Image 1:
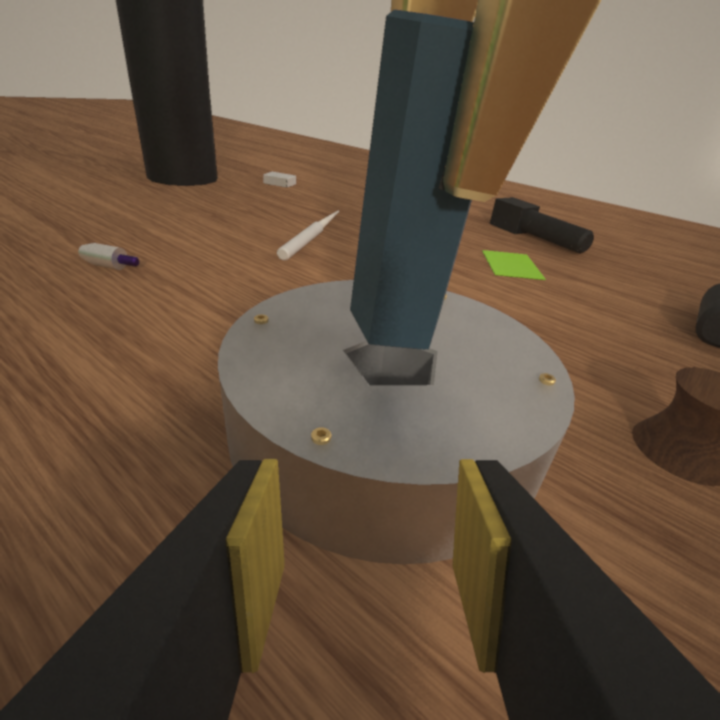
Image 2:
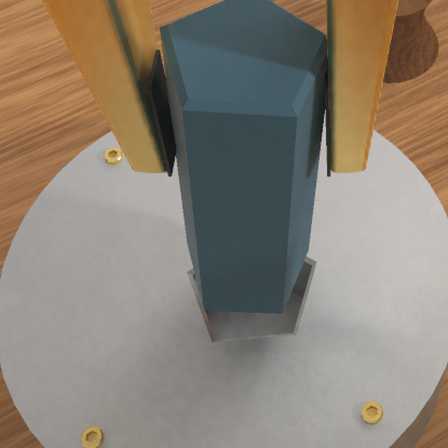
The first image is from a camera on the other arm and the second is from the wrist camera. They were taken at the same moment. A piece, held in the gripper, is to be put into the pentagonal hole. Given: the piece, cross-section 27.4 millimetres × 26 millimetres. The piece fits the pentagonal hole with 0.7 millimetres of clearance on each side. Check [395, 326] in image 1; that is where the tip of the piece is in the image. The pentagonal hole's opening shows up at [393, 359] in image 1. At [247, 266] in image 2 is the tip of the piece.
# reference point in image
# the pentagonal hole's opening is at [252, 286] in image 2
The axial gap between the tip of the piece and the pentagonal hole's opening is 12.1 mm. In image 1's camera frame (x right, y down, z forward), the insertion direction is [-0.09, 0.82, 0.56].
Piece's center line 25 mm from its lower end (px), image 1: [411, 247]
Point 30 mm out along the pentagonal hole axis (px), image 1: [406, 268]
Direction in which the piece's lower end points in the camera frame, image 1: [-0.13, 0.77, 0.63]
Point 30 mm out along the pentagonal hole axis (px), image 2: [238, 222]
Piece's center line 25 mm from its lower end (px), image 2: [246, 208]
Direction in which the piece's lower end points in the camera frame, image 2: [-0.10, 0.55, 0.83]
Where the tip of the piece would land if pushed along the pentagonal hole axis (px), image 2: [252, 290]
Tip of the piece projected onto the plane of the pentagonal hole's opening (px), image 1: [390, 359]
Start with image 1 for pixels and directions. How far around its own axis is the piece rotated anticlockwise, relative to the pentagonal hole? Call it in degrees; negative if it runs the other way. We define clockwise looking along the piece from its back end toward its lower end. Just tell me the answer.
-5
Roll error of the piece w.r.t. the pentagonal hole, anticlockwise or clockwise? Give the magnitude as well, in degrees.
5 degrees clockwise
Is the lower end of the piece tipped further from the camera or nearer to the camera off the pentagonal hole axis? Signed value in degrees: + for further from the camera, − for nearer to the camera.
5
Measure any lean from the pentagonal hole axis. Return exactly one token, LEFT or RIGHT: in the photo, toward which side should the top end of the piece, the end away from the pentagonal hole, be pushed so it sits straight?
LEFT
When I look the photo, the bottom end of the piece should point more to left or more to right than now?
right
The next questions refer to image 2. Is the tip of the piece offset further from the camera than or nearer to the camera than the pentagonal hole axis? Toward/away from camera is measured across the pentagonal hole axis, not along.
Nearer
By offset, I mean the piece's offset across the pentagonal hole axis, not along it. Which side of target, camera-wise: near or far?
Near.
